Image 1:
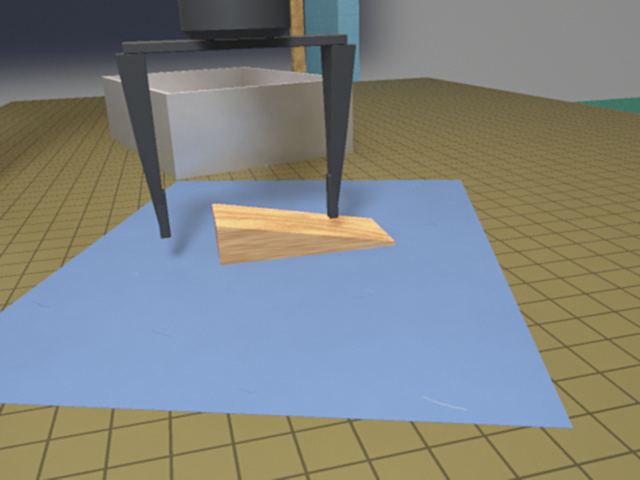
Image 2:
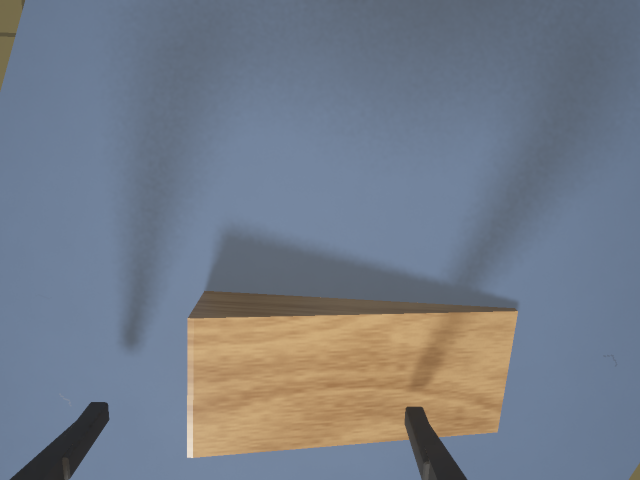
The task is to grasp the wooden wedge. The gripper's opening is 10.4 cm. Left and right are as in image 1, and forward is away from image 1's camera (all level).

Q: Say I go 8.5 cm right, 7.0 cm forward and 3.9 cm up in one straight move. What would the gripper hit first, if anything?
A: Nothing
